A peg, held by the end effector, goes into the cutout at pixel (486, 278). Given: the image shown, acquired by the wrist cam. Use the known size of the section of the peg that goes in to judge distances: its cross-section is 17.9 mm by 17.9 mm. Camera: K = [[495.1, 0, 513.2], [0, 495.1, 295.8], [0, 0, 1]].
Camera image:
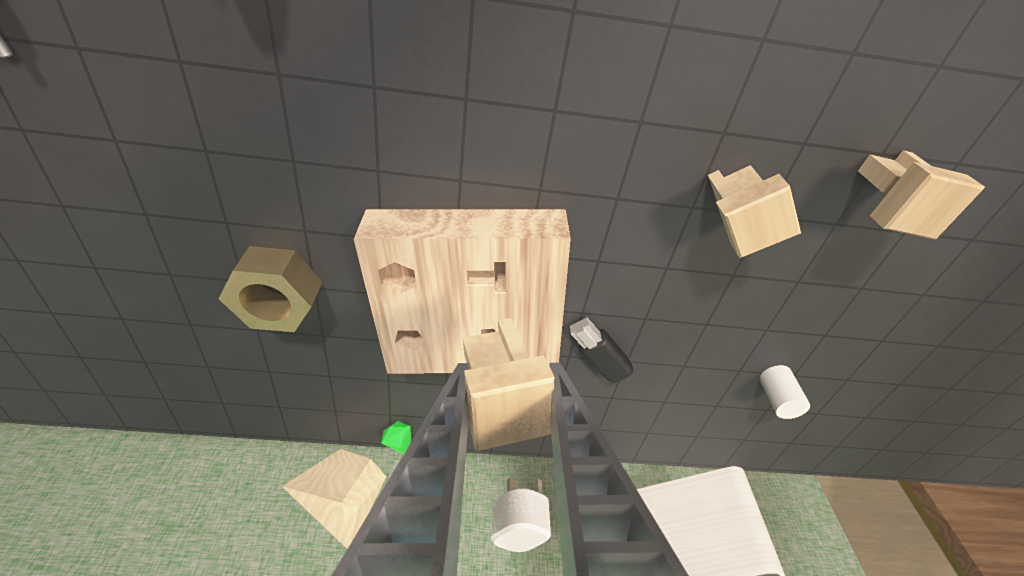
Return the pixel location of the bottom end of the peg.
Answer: (487, 341)
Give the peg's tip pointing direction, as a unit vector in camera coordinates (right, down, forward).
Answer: [-0.26, -0.54, 0.80]
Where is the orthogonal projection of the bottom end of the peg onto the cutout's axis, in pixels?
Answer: (481, 370)
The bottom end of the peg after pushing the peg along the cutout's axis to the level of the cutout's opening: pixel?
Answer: (491, 250)
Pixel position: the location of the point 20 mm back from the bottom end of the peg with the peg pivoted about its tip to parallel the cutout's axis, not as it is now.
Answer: (485, 384)
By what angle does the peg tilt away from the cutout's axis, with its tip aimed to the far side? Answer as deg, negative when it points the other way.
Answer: 8
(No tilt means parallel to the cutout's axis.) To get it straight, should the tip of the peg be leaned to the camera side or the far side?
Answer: Lean it 8° to the camera side.
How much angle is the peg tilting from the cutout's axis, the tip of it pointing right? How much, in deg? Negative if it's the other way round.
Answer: -14
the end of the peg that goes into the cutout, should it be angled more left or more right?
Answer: right
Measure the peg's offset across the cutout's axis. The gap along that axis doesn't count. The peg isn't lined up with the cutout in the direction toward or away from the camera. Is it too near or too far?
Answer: Too near
